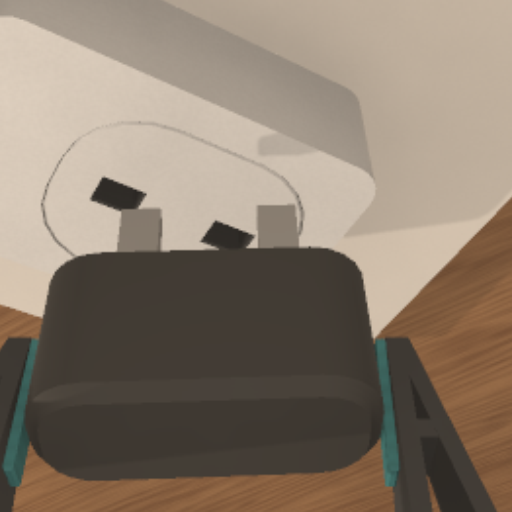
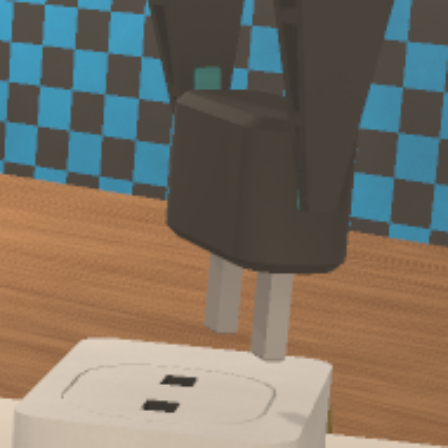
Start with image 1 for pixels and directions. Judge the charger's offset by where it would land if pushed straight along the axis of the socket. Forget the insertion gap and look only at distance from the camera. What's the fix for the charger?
Move it away from the camera.

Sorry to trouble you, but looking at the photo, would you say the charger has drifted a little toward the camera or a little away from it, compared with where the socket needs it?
toward

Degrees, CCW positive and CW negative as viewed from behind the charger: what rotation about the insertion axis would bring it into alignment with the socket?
-30°

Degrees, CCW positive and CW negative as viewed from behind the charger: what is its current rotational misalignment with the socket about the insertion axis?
30°

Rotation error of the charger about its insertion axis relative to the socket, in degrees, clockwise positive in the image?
-30

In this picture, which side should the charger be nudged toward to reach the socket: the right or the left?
It should be nudged toward the left.

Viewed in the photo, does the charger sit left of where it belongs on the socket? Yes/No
No
